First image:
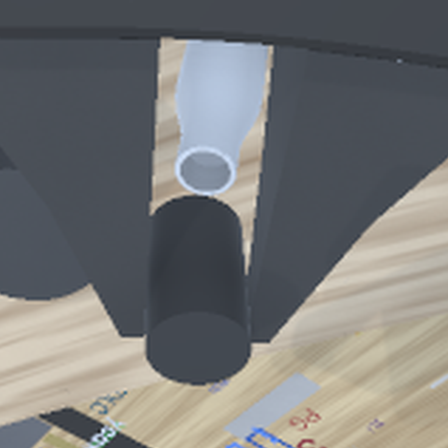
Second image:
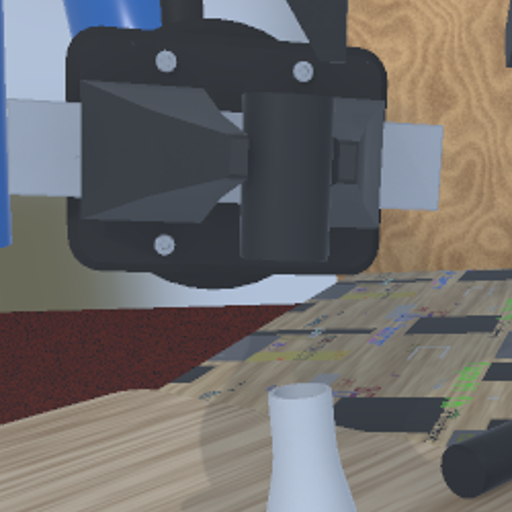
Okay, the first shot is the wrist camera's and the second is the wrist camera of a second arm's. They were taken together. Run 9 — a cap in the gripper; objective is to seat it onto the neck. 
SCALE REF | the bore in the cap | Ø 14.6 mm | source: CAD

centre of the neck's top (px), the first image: [205, 172]
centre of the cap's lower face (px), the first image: [194, 230]
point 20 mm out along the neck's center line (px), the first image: [194, 231]
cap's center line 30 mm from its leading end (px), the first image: [198, 347]
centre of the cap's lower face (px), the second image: [283, 258]
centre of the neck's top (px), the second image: [299, 390]
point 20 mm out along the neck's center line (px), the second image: [290, 290]
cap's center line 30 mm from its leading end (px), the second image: [289, 99]
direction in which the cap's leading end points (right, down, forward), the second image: [-0.05, 0.98, 0.21]
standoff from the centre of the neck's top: 25.7 mm
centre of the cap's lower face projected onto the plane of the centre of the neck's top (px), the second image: [295, 385]
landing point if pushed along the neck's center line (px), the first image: [208, 153]

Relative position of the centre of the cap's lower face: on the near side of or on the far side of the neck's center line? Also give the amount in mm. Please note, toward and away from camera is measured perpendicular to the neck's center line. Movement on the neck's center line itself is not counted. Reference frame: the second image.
far side, 4.8 mm

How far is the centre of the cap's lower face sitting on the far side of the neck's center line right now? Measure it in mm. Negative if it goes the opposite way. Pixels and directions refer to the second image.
4.8

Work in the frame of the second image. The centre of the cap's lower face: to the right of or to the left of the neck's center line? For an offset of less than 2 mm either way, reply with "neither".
neither

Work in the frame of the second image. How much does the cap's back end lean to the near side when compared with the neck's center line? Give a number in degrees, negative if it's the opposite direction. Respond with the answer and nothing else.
-1.8
